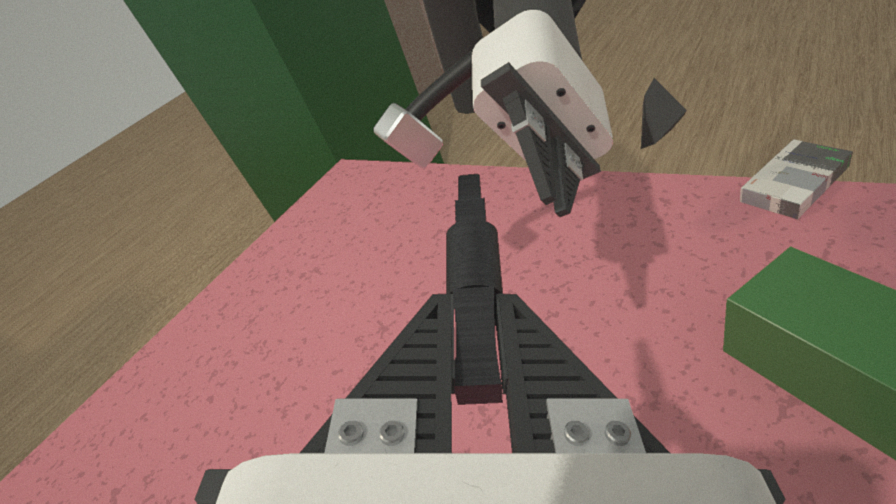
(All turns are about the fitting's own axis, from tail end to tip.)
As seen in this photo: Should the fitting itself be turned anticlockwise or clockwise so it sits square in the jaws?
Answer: Clockwise

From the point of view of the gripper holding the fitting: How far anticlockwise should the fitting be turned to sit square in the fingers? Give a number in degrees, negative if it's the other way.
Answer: -6.6

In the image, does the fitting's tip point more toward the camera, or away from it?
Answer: Away

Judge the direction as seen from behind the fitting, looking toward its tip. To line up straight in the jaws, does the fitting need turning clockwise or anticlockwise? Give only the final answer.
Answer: Clockwise
